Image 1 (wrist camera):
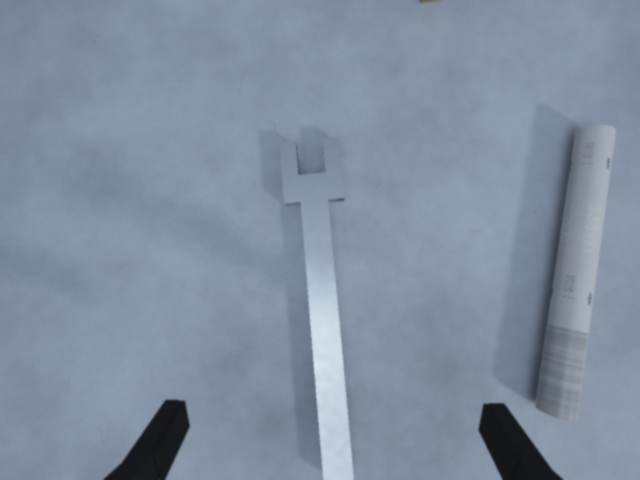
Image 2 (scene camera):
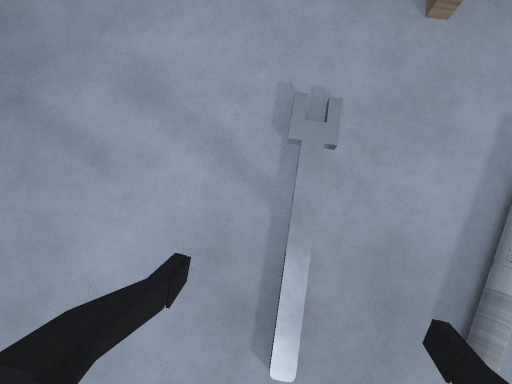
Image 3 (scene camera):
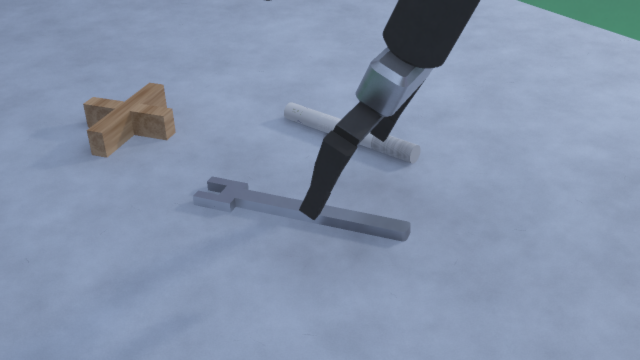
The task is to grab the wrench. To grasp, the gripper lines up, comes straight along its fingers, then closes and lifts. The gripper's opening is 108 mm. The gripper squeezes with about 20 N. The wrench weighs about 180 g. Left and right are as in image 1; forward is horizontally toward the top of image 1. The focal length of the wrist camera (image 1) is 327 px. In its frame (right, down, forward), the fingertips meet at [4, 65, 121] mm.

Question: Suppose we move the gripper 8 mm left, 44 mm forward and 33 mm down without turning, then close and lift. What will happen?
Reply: The fingers miss it, and close on air.
